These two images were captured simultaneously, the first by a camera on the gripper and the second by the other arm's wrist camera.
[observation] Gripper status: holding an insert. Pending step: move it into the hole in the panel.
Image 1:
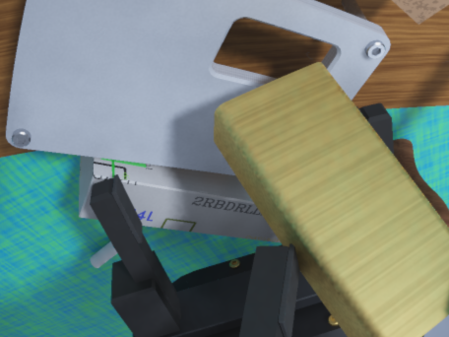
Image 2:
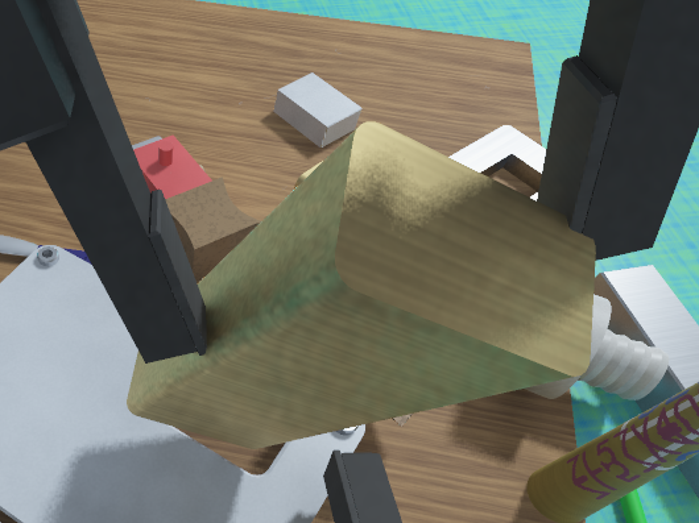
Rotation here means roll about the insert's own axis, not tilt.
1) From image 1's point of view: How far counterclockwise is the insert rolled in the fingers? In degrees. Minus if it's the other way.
-23
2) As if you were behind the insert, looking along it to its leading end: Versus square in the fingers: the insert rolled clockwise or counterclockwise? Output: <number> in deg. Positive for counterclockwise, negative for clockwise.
-23
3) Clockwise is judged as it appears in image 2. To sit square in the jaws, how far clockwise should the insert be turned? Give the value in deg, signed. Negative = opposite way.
-23
